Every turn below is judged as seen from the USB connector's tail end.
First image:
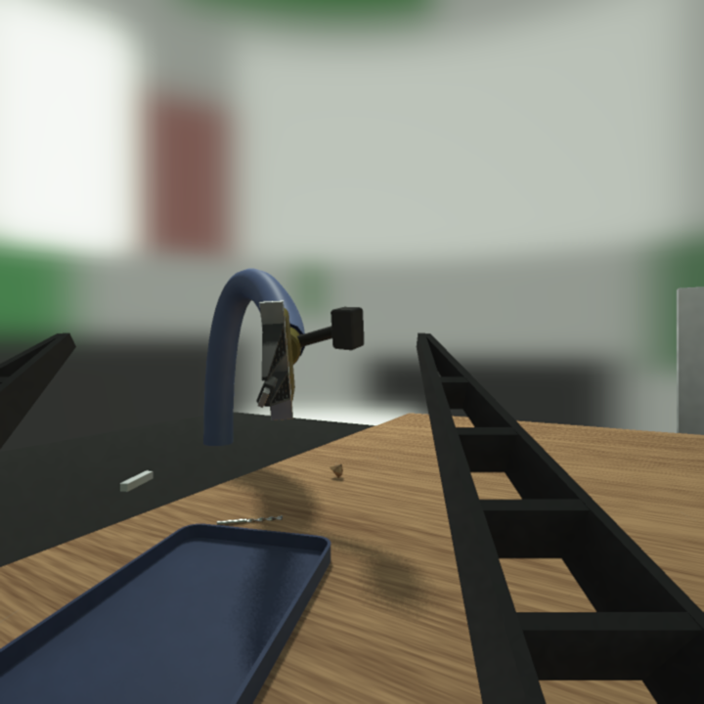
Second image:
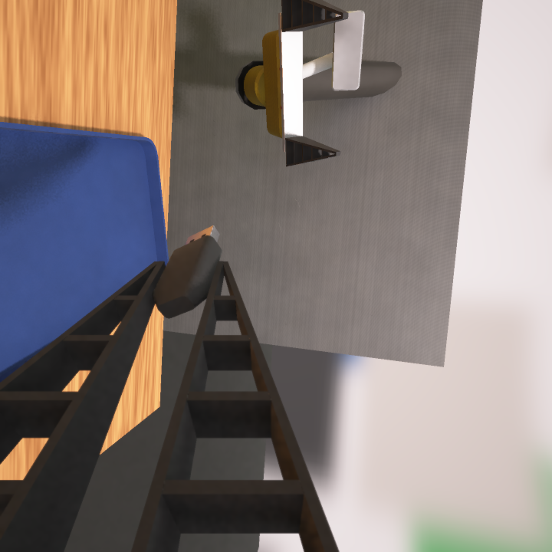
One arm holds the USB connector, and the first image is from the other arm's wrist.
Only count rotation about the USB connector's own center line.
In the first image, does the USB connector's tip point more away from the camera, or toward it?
Toward

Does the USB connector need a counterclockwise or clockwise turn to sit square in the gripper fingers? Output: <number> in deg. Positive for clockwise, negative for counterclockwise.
26.9

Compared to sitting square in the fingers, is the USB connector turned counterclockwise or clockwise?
Counterclockwise
